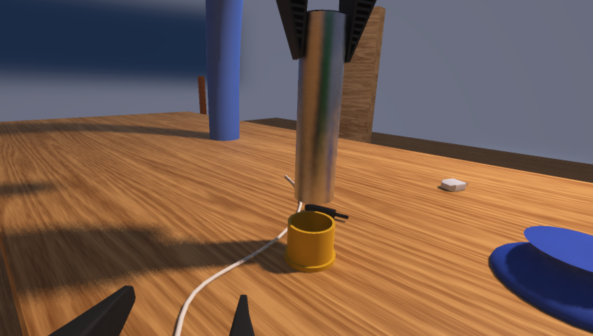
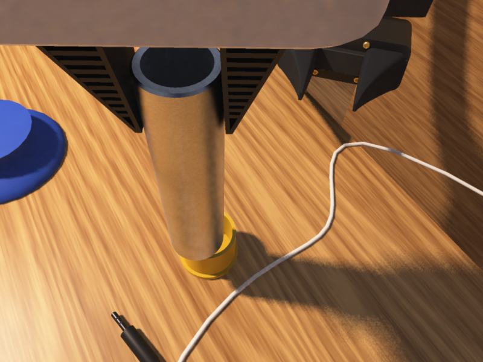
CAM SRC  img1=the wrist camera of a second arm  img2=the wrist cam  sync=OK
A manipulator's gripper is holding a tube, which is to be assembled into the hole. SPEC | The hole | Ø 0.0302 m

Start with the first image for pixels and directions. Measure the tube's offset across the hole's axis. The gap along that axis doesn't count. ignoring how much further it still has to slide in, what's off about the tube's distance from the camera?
it's too far
